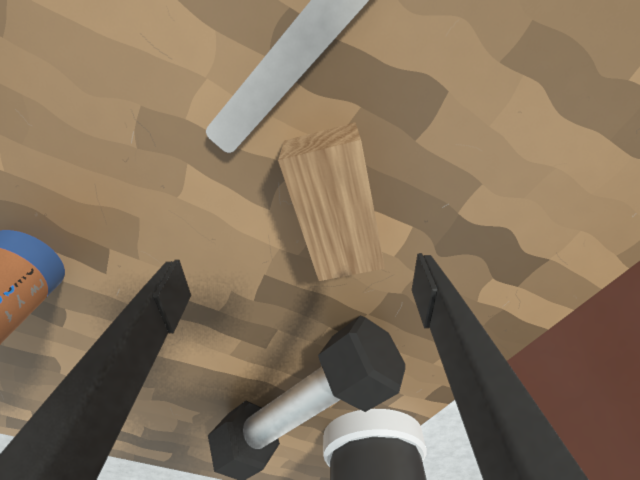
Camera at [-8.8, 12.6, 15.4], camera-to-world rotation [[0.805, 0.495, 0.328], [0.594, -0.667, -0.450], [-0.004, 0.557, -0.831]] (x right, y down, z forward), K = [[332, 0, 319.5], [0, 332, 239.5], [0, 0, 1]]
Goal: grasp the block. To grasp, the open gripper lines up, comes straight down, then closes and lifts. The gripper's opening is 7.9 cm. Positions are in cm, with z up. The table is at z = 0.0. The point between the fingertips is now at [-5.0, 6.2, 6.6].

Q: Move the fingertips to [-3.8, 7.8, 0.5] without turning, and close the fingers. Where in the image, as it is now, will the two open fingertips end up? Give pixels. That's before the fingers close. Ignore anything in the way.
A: [264, 188] and [426, 183]

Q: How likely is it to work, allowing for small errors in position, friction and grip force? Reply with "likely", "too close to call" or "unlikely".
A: likely

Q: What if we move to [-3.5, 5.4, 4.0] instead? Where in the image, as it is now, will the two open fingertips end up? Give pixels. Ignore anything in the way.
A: [229, 265] and [410, 261]

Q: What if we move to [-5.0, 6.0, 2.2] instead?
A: [216, 218] and [388, 214]

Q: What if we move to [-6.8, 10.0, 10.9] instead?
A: [92, 260] and [557, 248]

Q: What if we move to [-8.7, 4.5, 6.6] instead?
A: [62, 259] and [297, 253]

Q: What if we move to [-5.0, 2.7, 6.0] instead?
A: [155, 322] and [348, 318]

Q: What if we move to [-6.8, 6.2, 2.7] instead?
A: [178, 199] and [362, 194]

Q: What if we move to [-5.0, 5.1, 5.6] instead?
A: [182, 280] and [386, 275]
